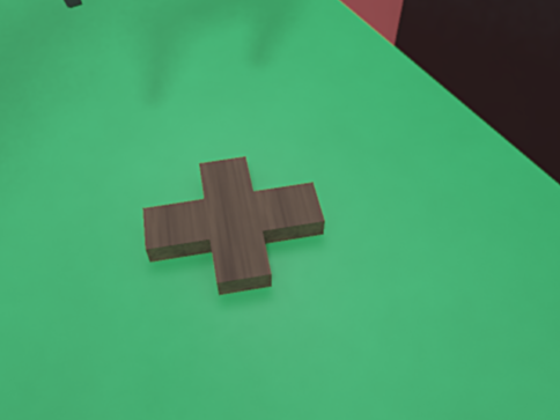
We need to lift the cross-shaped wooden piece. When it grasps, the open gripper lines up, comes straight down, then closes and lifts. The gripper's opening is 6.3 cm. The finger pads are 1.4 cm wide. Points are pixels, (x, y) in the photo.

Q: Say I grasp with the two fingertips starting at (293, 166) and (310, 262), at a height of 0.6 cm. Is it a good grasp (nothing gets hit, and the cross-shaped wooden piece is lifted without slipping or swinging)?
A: Yes
